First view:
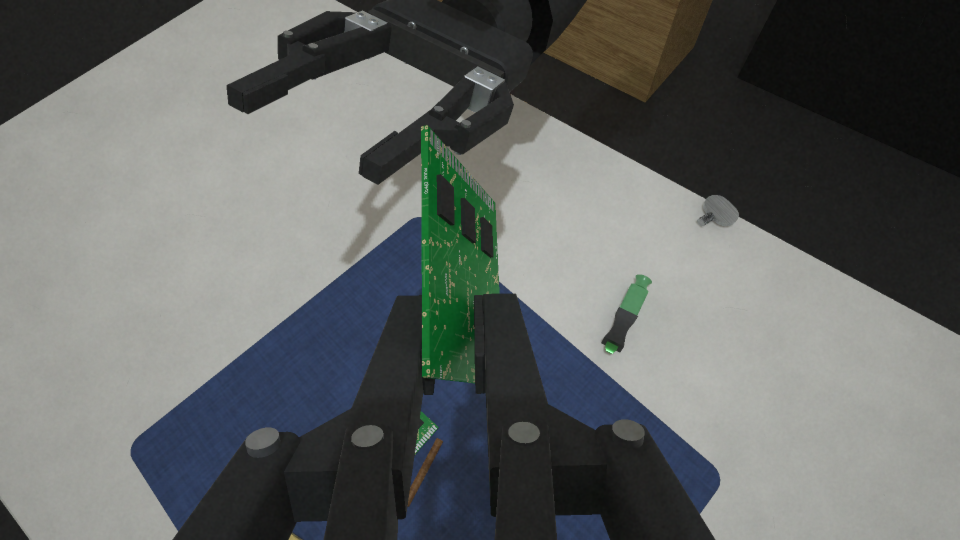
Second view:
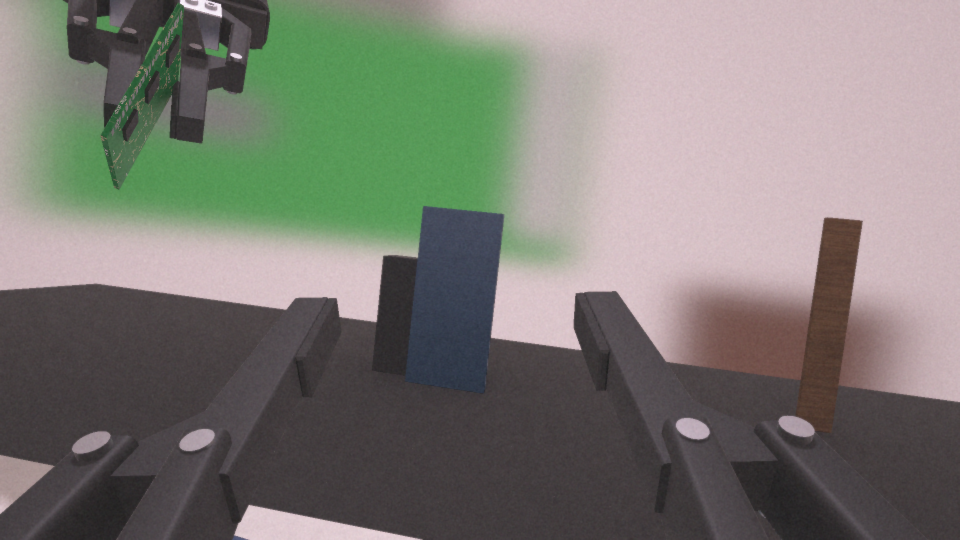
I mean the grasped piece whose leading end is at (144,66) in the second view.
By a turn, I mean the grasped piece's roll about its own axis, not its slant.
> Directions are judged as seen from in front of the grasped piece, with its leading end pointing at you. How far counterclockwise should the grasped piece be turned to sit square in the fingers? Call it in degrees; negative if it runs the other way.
20
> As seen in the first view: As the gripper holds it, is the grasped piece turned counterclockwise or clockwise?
counterclockwise
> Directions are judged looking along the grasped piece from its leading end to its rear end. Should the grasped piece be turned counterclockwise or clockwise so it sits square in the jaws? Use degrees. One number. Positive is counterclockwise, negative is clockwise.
20
